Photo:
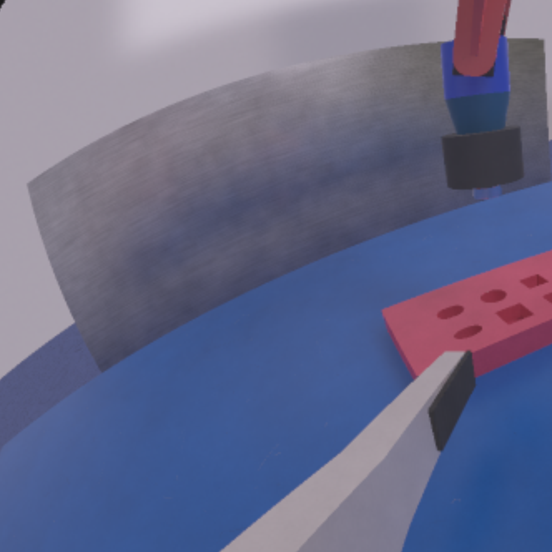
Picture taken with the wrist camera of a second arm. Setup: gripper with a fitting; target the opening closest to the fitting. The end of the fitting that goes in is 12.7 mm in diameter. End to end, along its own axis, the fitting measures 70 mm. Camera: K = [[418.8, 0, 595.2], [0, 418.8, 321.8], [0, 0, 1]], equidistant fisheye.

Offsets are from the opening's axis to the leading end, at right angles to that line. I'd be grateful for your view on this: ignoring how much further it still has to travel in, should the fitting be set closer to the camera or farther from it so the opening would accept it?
closer
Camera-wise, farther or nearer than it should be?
Farther
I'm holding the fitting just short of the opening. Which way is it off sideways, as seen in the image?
Right.
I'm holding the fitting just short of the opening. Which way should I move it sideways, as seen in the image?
Left.
